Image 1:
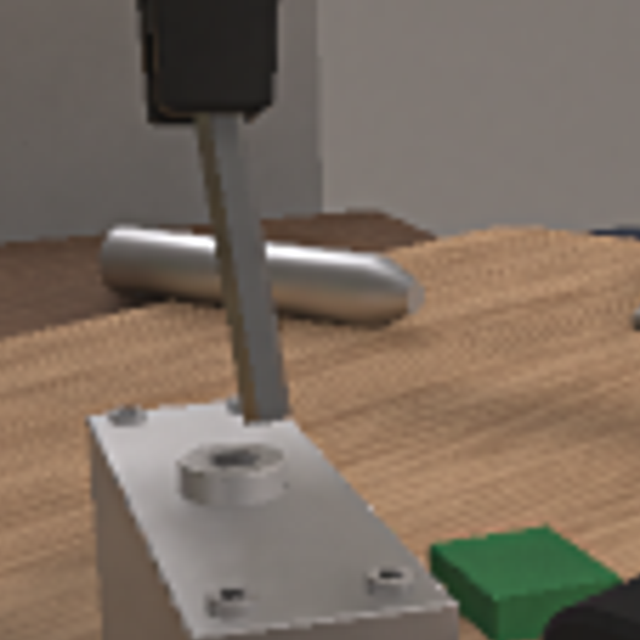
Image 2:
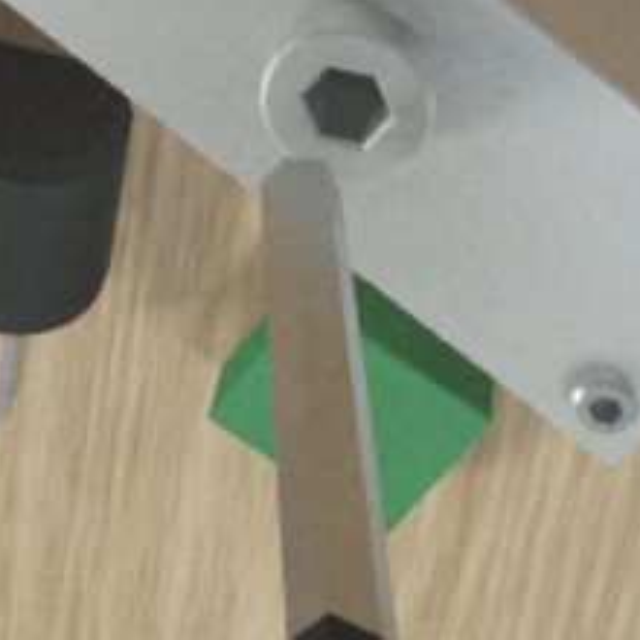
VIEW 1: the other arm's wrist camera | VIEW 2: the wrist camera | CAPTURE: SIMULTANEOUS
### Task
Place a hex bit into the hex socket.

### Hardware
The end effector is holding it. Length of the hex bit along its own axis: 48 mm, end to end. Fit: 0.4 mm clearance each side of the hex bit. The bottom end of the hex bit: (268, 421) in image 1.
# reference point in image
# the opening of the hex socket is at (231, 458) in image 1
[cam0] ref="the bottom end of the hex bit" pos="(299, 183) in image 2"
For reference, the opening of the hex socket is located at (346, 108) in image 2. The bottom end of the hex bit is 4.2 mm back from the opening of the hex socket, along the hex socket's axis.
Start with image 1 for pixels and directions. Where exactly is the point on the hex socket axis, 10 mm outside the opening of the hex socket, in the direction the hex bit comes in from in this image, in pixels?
(228, 381)
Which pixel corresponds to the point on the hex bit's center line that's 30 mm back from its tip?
(229, 182)
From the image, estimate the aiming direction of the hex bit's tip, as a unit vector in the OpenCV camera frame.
[0.16, 0.98, 0.09]
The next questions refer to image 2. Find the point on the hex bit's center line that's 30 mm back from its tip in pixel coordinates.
(336, 572)
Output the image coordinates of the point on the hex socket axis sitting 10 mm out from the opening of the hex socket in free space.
(326, 193)
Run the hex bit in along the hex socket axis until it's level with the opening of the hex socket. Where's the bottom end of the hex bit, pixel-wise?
(308, 148)
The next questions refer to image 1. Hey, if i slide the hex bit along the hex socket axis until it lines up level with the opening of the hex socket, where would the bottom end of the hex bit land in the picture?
(269, 453)
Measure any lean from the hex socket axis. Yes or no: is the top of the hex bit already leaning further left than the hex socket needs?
yes
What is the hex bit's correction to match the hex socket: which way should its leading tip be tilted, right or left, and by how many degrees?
Left, 7 degrees
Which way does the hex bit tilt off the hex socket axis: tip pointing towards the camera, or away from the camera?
Towards
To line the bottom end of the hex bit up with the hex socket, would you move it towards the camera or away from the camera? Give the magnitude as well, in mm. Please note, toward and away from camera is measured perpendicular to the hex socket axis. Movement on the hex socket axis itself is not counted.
Towards, 1 mm
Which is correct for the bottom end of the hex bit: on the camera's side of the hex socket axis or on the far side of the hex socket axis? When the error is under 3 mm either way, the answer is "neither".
neither
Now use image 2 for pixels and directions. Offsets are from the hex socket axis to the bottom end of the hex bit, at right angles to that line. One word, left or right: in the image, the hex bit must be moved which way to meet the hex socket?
right
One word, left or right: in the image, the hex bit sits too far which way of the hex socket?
left
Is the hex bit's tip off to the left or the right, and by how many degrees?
The left, 14°
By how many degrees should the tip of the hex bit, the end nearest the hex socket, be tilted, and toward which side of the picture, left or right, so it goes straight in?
14° to the right
